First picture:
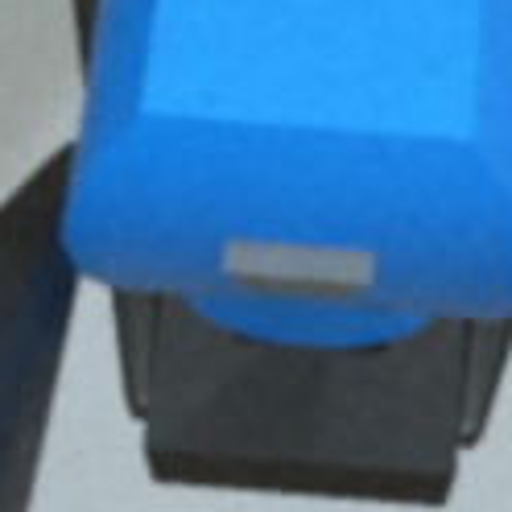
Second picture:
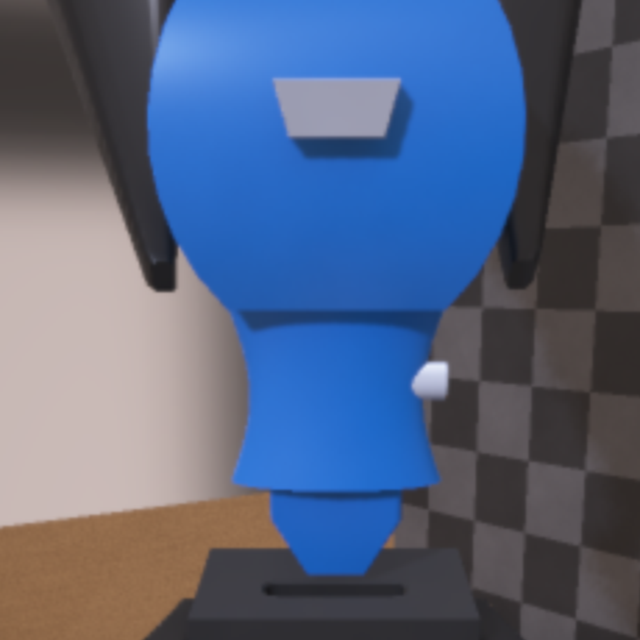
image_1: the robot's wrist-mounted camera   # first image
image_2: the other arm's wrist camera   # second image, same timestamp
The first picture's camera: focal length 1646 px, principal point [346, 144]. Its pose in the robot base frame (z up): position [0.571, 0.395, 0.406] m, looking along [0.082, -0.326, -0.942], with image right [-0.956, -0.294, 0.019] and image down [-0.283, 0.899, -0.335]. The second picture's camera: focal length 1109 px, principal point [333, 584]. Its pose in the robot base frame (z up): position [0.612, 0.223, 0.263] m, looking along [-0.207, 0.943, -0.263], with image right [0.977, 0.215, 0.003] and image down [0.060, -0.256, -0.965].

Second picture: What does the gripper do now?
Shift the grasped item 1.7 mm towards the camera. Then guide it straight in.
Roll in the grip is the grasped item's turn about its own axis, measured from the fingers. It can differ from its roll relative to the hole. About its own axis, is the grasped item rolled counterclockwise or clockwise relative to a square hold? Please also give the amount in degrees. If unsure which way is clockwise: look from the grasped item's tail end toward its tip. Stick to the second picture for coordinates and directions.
clockwise, 4°
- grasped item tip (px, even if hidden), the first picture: [307, 336]
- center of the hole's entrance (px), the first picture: [310, 326]
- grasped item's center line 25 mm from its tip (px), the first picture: [310, 253]
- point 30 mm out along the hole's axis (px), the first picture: [313, 223]
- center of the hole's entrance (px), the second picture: [335, 588]
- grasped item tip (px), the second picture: [336, 572]
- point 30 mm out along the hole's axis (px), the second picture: [335, 346]
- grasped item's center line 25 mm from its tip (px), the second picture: [336, 374]
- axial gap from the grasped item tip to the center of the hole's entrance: 1.5 mm
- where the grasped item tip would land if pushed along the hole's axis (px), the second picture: [336, 583]
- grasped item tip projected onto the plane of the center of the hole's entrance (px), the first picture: [307, 340]
